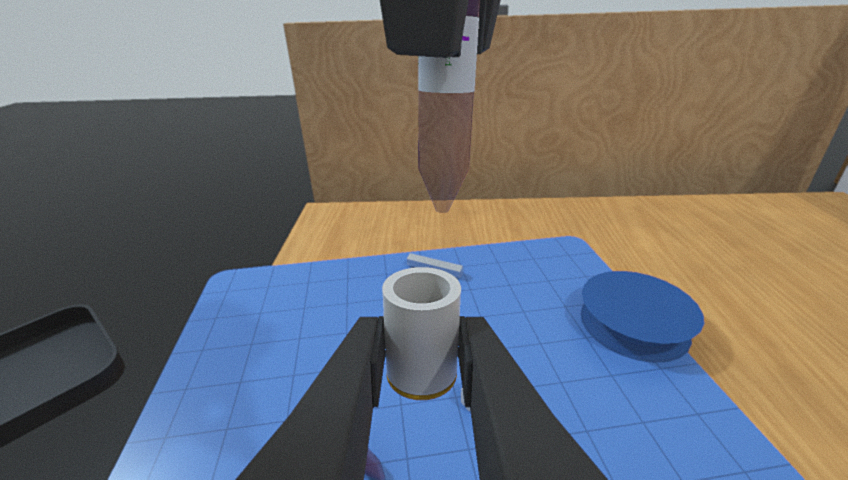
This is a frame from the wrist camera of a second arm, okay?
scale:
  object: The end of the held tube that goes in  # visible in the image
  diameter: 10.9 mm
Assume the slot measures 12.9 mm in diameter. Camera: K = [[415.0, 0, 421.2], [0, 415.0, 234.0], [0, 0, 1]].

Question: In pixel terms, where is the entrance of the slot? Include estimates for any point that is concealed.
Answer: (421, 286)
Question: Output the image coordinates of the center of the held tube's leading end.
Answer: (442, 210)
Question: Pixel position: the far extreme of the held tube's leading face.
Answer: (441, 208)
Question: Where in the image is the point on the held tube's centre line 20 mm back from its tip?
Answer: (445, 117)
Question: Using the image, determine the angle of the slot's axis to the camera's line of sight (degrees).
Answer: 57
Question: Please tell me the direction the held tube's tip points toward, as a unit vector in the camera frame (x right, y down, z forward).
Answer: [-0.01, 0.91, 0.41]
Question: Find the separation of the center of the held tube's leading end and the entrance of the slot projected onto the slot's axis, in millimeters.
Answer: 16
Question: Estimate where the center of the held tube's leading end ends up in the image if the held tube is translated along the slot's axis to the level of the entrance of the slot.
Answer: (440, 274)
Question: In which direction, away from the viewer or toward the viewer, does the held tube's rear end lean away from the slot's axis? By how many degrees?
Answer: 1 deg away
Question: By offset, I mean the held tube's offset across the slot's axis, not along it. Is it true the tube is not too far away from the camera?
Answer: No
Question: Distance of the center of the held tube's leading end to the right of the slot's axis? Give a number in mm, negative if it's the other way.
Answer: 4
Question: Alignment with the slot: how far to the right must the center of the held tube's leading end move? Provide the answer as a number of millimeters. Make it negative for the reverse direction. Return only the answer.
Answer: -4
